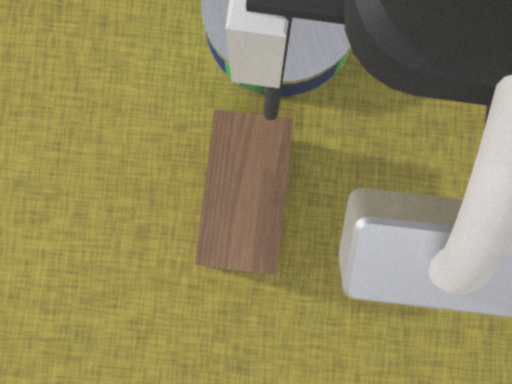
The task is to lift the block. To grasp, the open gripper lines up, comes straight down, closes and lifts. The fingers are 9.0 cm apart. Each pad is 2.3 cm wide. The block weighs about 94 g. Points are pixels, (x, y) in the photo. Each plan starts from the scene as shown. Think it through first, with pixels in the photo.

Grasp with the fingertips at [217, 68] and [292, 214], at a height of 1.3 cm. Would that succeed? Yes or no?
Way in: a finger hits the block at [281, 221].
Answer: No

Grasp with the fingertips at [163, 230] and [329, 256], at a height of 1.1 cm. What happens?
Way in: clear.
The fingers overlap it by 4.2 cm from their tips.
Width at the pads: 3.9 cm
Once gripped, the pads press on it head-on.
Weight: about 94 g
Center of mass: [245, 197], 2.3 cm horizontally from the middle of where it's gripped
The pads can hold that.
Answer: It's held firmly, and lifts cleanly.

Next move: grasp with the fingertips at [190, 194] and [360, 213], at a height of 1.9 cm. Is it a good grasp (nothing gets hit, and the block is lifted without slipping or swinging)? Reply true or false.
Way in: clear.
The fingers overlap it by 3.5 cm from their tips.
Width at the pads: 3.8 cm
Once gripped, the pads press on it head-on.
Weight: about 94 g
Center of mass: [245, 197], 0.1 cm horizontally from the middle of where it's gripped
The pads can hold that.
Answer: true

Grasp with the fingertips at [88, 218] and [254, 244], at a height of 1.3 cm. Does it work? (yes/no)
Way in: a finger hits the block at [257, 263].
Answer: no
